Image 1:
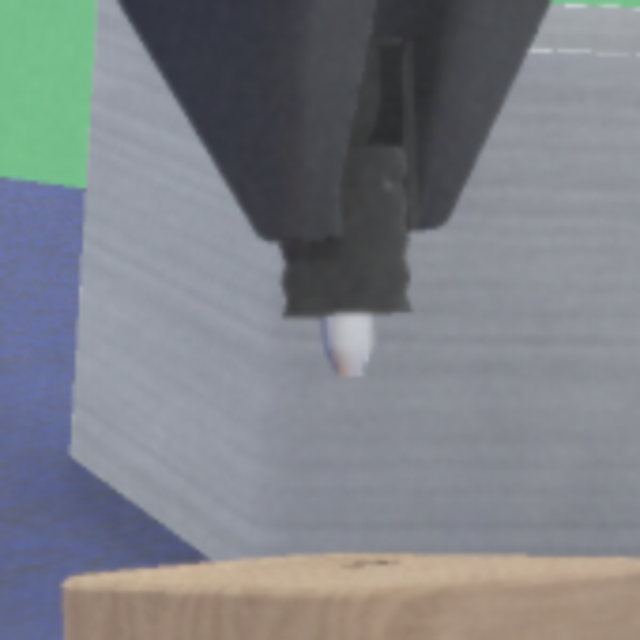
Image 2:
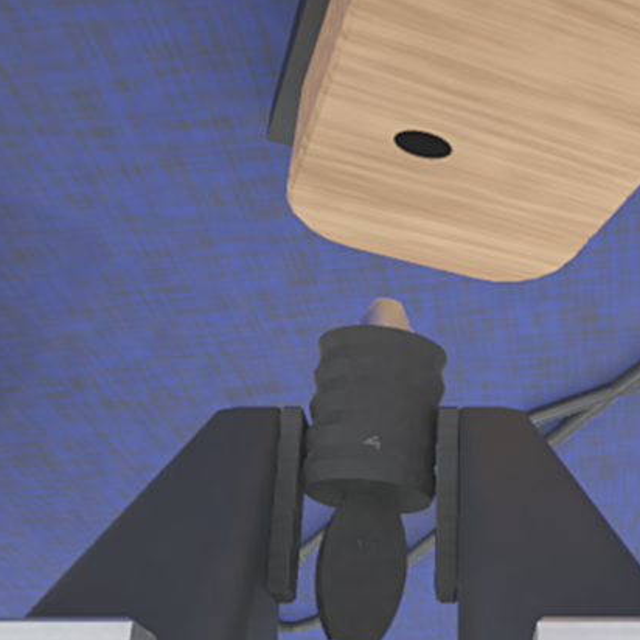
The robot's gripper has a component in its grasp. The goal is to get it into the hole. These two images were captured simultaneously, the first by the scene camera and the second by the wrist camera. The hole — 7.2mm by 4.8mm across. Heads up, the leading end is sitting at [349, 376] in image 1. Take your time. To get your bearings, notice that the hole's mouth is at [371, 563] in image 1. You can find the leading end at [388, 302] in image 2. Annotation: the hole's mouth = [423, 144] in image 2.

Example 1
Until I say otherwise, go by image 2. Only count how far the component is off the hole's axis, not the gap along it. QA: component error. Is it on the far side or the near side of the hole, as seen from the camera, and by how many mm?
Far side, 4 mm
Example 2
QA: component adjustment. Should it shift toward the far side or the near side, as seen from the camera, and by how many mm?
Near side, 4 mm
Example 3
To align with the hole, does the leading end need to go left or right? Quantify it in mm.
Right, 2 mm
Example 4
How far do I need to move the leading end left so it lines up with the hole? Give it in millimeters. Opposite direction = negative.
-2
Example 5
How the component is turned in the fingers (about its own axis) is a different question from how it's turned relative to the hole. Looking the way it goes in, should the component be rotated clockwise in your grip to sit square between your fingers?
No
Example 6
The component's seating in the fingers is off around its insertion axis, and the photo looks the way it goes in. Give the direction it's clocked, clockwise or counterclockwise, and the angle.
clockwise, 20°
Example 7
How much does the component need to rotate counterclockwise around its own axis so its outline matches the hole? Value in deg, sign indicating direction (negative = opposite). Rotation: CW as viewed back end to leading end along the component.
-1
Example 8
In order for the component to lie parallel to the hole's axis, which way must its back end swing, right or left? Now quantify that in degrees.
0°
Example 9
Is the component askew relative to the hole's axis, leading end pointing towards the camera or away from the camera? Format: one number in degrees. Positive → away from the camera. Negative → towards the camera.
0
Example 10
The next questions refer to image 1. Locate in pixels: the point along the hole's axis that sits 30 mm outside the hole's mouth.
[359, 271]
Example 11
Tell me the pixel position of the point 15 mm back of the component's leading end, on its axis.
[343, 229]
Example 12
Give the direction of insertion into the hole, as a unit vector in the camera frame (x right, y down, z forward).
[0.05, 0.98, 0.21]
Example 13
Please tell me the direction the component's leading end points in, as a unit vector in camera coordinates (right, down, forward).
[0.05, 0.98, 0.21]
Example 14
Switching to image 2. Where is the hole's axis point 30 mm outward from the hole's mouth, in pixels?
[401, 376]
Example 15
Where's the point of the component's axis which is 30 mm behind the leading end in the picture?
[361, 564]
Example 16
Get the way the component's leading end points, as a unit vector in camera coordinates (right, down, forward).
[0.05, -0.92, 0.39]
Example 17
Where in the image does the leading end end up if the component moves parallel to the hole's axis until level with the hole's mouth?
[402, 161]
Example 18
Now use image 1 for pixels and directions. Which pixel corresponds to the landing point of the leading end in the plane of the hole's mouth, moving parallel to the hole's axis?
[357, 562]
